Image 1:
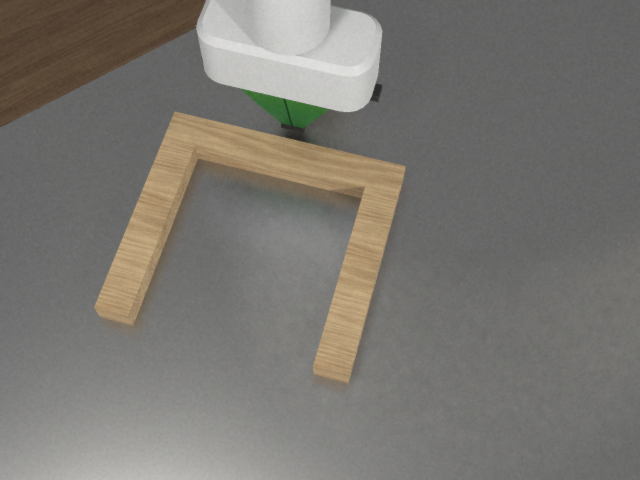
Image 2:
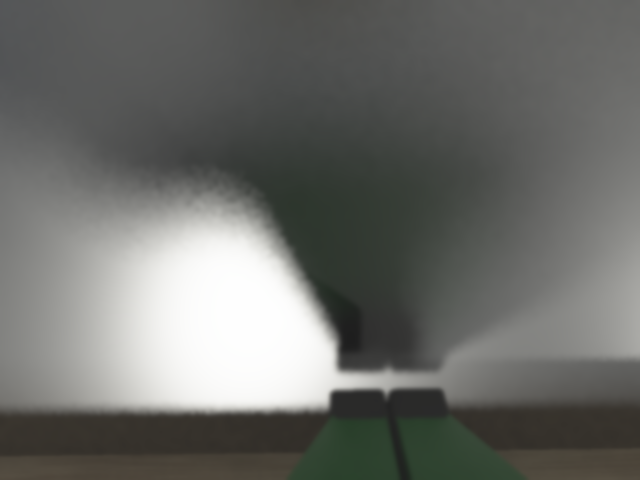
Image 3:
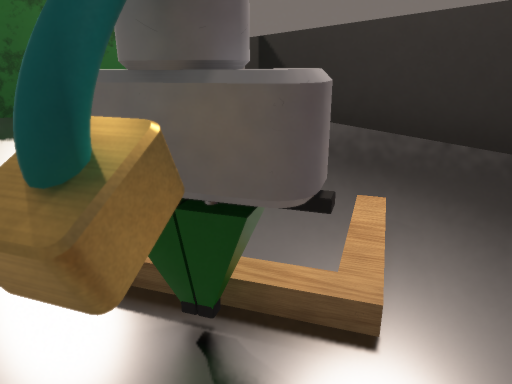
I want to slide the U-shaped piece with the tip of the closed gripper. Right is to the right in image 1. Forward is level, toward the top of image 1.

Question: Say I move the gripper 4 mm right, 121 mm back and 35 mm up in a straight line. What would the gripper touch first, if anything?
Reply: The U-shaped piece
